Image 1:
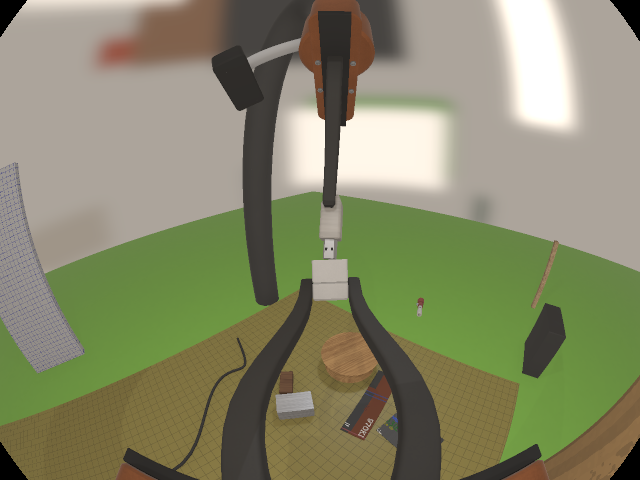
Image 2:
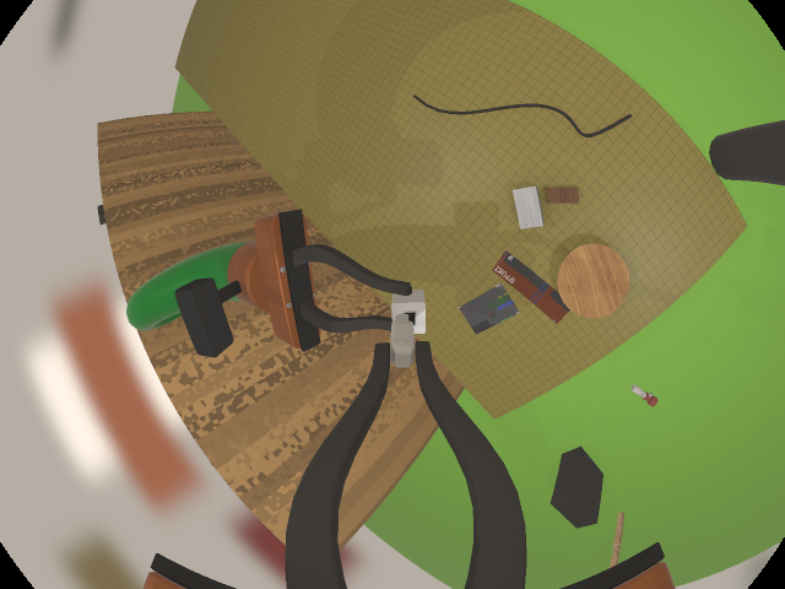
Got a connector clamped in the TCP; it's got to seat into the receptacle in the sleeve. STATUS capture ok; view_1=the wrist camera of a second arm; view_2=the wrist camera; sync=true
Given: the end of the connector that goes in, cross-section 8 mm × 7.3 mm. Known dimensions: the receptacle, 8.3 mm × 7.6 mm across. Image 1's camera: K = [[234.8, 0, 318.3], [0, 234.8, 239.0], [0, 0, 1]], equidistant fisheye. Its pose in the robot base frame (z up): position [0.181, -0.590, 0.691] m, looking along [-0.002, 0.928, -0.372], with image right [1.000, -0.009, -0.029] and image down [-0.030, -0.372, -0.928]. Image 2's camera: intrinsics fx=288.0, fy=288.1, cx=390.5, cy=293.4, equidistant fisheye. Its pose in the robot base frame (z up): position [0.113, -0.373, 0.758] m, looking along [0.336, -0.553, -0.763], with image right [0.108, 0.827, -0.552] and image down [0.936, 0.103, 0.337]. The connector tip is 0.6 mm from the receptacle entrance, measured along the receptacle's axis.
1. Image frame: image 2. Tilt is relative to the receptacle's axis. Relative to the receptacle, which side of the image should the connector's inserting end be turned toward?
Right
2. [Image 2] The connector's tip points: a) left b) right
a
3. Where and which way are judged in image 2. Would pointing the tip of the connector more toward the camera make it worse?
Yes
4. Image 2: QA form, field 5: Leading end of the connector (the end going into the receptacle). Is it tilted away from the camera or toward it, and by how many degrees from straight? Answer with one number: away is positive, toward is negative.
-5°
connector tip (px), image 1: (329, 259)
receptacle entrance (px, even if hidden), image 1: (329, 260)
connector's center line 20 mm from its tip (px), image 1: (331, 227)
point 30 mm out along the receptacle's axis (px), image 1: (327, 214)
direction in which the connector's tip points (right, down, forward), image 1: [-0.07, 0.98, -0.18]
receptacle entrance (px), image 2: (408, 318)
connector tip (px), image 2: (401, 319)
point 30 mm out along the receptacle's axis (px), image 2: (408, 343)
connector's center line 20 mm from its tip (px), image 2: (402, 337)
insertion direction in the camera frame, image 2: [0.06, -0.34, 0.94]
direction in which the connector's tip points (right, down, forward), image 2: [0.02, -0.43, 0.90]
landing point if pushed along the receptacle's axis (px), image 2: (401, 318)
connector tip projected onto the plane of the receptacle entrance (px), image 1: (329, 260)
